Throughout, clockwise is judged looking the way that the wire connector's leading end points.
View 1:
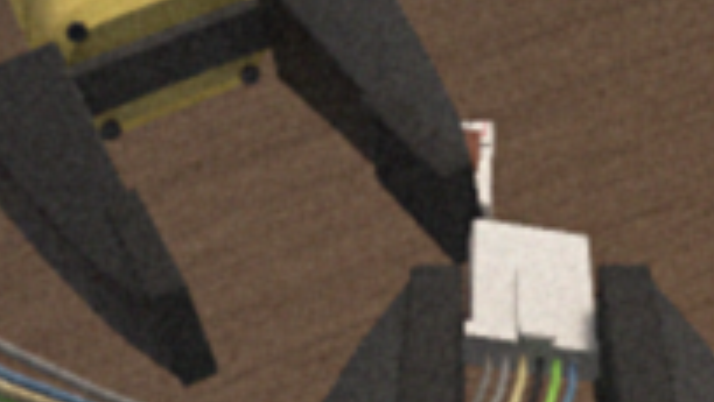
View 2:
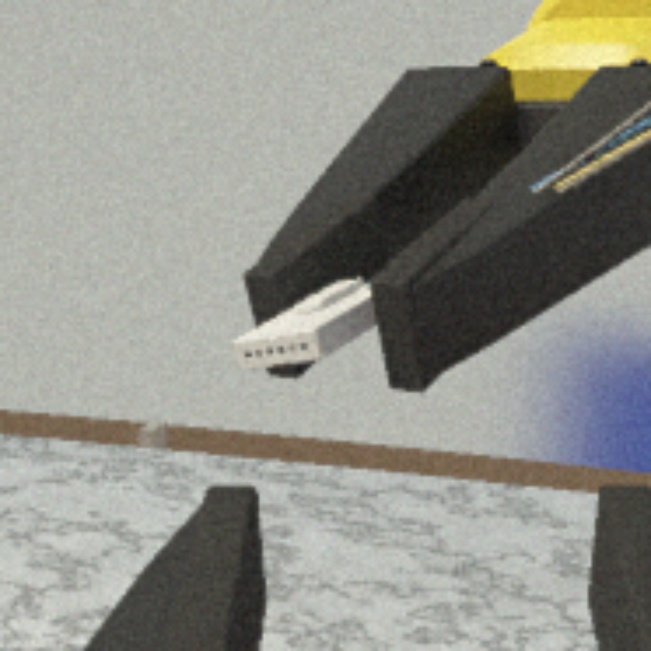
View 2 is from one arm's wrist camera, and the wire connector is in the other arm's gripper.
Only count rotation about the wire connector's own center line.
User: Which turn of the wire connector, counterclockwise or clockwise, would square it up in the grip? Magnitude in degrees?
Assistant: Counterclockwise, 11.7 degrees
